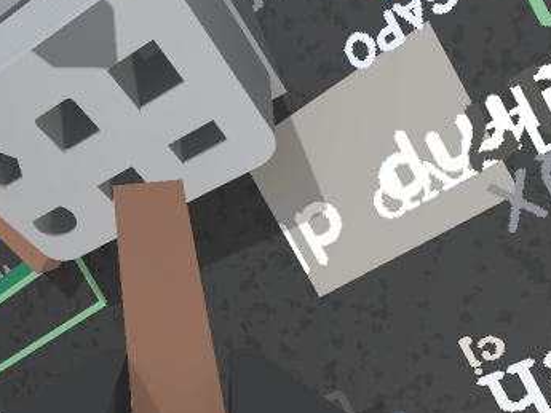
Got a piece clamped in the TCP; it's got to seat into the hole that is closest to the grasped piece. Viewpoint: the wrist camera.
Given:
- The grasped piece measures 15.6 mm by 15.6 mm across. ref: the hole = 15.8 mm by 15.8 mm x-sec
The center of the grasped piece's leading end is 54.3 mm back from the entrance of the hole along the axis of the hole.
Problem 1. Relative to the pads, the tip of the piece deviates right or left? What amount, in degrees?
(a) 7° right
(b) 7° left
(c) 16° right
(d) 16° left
b
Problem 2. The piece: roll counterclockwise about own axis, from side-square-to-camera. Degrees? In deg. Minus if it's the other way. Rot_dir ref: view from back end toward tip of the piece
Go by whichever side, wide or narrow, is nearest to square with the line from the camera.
-3
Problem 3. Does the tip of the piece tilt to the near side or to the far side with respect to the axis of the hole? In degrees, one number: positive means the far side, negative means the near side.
4
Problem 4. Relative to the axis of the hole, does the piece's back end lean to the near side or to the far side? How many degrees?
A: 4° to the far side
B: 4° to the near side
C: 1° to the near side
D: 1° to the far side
B
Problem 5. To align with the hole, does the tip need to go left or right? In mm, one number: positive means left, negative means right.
2.8
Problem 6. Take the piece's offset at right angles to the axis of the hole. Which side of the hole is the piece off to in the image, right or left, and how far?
Right, 2.8 mm
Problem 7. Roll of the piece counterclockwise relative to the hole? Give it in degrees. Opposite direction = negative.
-33
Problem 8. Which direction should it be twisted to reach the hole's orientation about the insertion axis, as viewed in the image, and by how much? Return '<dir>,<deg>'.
counterclockwise,33
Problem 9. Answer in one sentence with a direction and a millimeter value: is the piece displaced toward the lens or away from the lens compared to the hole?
It is displaced 1.9 mm toward the lens.
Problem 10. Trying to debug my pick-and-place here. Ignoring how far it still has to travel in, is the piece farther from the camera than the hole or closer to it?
Closer
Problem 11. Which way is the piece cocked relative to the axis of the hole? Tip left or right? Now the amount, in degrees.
left, 7°
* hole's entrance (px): (146, 77)
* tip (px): (149, 210)
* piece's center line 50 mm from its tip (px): (172, 382)
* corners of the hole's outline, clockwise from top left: (106, 70), (153, 39), (186, 84), (140, 111)
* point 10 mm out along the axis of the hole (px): (145, 99)
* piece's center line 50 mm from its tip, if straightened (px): (139, 392)
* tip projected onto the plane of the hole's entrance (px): (157, 71)
